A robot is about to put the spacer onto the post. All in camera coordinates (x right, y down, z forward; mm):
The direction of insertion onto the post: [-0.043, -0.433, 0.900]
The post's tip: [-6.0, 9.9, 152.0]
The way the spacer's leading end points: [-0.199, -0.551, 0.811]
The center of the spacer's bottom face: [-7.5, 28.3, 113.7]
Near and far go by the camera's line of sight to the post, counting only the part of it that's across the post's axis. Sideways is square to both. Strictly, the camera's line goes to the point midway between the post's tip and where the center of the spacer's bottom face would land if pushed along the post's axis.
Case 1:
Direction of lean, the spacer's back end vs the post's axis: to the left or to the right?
right
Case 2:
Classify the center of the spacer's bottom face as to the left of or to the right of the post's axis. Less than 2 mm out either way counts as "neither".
left
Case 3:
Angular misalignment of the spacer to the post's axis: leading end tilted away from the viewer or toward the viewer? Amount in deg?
8° toward
